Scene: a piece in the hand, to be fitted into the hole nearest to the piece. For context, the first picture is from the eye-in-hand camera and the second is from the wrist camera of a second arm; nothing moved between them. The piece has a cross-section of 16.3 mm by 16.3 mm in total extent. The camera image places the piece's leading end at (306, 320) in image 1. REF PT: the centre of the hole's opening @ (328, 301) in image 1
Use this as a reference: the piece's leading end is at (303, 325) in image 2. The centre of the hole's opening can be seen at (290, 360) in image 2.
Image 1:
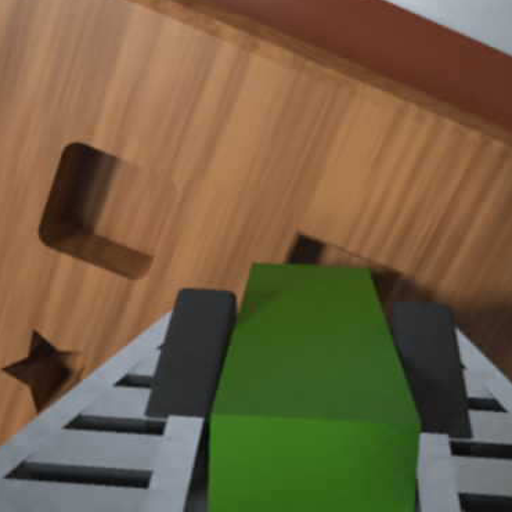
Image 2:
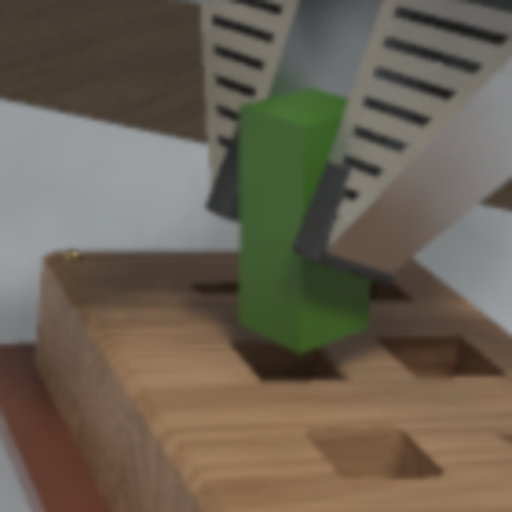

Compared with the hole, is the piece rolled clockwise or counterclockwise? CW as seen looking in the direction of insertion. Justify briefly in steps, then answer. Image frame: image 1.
Across its tip, its midline runs from (249, 317) to (363, 322)
Matched to the hole, that would run from (253, 299) to (359, 340)
So it's rolled about 20° counterclockwise
Answer: counterclockwise
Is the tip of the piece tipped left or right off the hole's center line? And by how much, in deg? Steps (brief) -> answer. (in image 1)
Tip at (306, 320)
30 mm back along its center line: (309, 439)
If it were straight, that would be at (295, 472)
The difference has a component of 12.6 px right
At about 10.33 px/mm, that's 12.6 / 10.33 = 1.2 mm
Its rear end leans asin(1.2 / 30) = 2° that way, so its tip points left
Answer: 2 degrees left
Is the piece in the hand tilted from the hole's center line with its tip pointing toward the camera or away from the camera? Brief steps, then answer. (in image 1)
If it were straight, the piece would be seen about 29° from end-on
It's seen about 22° from end-on
Its rear end leans 29 - 22 = 7° toward the camera, so its tip points away from the camera
Answer: away
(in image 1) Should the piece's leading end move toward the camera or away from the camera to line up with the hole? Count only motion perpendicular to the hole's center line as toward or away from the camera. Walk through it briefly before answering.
Image 1: tip at (306, 320), hole at (328, 301)
Image 2: tip at (303, 325), hole at (290, 360)
Let g be the gap along the axis, d the offset away from image 1's camera, and s the offset to the right in image 1
s ≈ -3.2 mm
In image 1 it looks 2.7 mm out along the axis: 0.46 g + 0.89 d + 0.03 s = 2.7
In image 2 it looks 6.6 mm out along the axis: 0.92 g + 0.28 d + 0.27 s = 6.6
Solving: g = 8.5 mm, d = -1.2 mm
Answer: away
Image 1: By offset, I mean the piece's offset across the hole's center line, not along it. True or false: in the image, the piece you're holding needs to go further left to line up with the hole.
False
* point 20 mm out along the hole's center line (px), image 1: (328, 375)
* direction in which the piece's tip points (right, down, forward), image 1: [0.00, -0.16, 0.99]
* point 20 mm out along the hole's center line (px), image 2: (305, 258)
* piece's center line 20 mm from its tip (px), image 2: (305, 221)
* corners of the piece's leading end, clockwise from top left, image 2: (239, 323), (306, 300), (368, 328), (299, 353)
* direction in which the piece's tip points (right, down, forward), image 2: [0.03, 0.90, 0.44]
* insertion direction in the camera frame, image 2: [-0.09, 0.91, 0.40]
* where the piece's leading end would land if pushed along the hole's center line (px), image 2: (296, 368)
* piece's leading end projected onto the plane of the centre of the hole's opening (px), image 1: (308, 293)
